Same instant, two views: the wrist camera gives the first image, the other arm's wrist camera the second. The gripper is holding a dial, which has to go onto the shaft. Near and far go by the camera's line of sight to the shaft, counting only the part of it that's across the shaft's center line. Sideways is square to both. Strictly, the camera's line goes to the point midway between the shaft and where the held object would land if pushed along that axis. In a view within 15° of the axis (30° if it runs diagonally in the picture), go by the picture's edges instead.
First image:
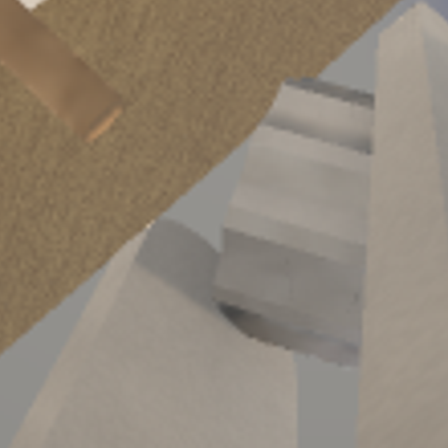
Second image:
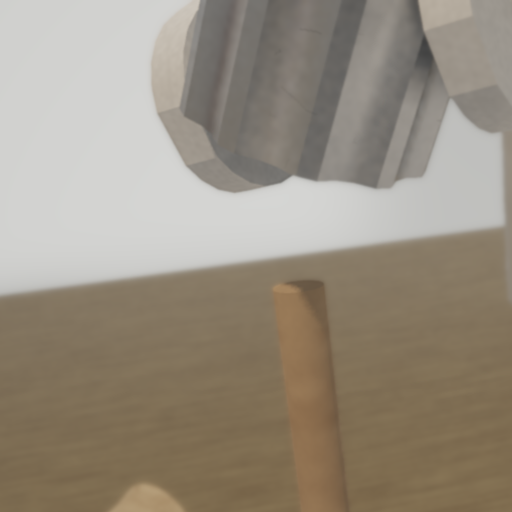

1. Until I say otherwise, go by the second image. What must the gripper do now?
Tilt the dial's back end 20° left and 16° away from the camera, pivoting on its leading end. Shift the dial 3 mm left and 4 mm away from the camera. Then slide it straight on.
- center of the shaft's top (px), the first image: [104, 120]
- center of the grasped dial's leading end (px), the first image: [263, 201]
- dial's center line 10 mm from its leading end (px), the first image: [363, 231]
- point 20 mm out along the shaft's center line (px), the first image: [255, 259]
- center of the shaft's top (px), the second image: [298, 286]
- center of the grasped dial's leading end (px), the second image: [306, 130]
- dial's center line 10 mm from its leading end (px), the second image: [331, 34]
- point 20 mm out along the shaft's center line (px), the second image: [276, 99]
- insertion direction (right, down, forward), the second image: [0.08, 0.95, 0.31]
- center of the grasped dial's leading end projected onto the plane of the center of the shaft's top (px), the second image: [324, 291]
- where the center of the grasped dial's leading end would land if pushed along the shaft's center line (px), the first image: [136, 86]
